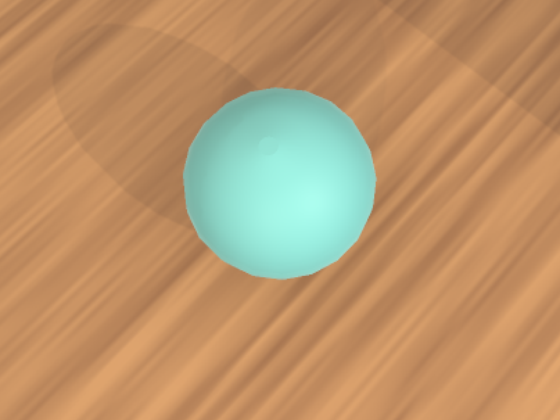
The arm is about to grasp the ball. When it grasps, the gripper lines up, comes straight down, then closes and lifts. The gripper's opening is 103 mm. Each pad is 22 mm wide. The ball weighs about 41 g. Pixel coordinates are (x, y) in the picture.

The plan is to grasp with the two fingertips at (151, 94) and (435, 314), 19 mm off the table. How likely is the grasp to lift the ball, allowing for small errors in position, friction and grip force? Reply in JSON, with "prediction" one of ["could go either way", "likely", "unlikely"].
{"prediction": "likely"}
